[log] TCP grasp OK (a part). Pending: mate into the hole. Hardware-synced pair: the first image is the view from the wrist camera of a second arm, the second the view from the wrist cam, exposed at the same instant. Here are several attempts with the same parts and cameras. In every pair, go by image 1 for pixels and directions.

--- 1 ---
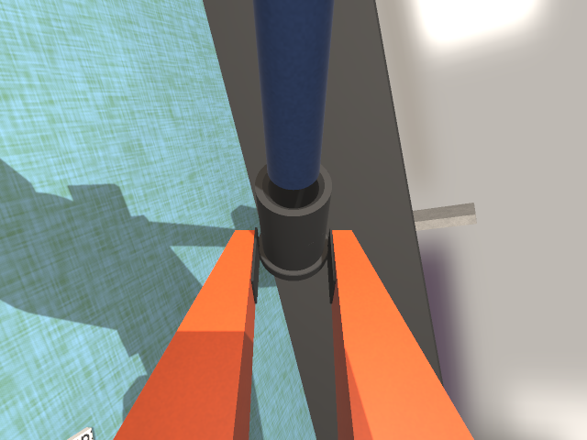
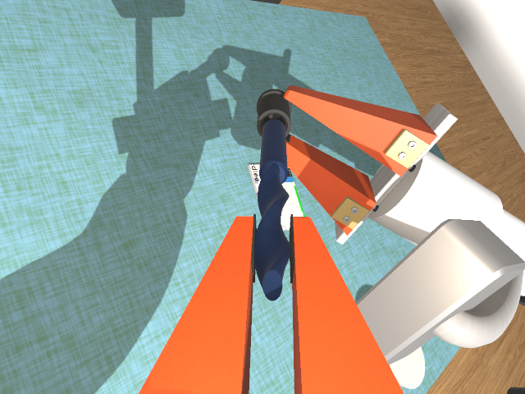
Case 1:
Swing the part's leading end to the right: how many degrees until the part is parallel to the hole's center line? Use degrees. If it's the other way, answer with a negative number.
0

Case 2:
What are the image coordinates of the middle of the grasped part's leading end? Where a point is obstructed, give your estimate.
(293, 172)

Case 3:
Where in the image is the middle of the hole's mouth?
(293, 184)

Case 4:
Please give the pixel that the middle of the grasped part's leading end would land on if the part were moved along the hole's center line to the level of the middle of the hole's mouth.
(293, 184)

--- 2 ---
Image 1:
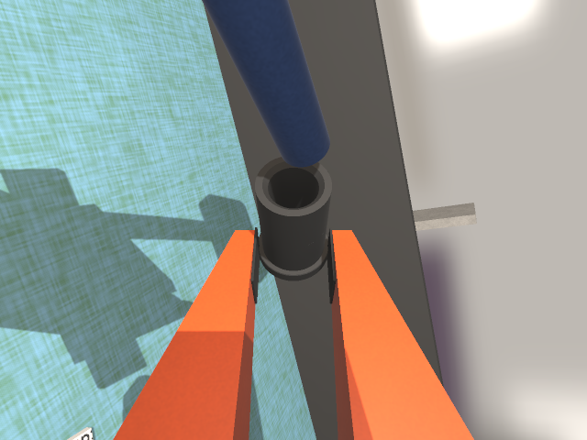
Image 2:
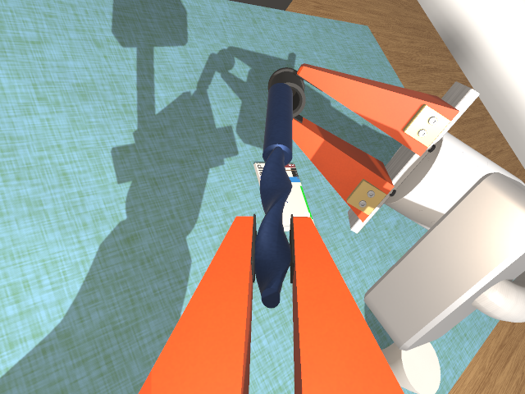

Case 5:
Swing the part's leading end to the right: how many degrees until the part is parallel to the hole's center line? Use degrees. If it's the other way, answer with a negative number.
-15

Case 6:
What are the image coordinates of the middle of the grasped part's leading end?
(305, 148)

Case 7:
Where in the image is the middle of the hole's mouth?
(293, 184)

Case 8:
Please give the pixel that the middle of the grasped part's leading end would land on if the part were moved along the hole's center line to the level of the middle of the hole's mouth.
(305, 164)
